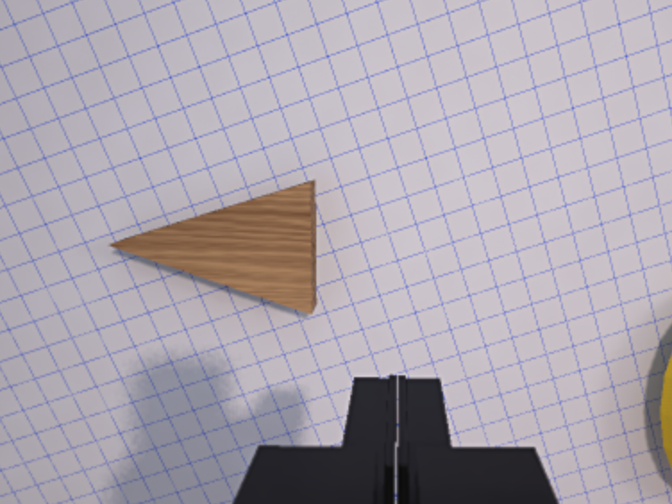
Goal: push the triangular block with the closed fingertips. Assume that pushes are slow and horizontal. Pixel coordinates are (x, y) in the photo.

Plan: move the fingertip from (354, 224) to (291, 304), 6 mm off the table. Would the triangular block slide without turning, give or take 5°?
No.
